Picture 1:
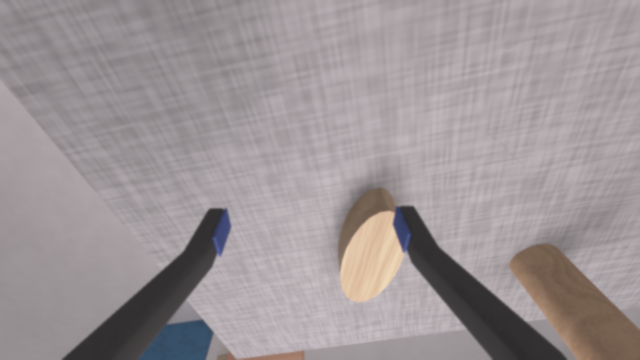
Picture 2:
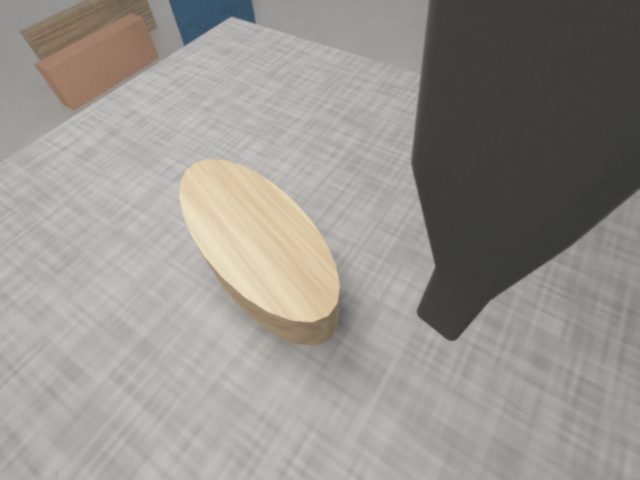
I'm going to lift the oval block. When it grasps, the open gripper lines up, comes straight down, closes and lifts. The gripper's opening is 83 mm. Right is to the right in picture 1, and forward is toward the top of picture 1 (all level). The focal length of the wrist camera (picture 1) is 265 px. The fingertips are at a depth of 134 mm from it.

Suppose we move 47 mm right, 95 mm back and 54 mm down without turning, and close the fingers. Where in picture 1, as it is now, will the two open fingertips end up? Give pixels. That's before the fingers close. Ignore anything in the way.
[320, 255] and [413, 254]

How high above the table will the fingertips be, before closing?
19 mm

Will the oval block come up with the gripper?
Yes.
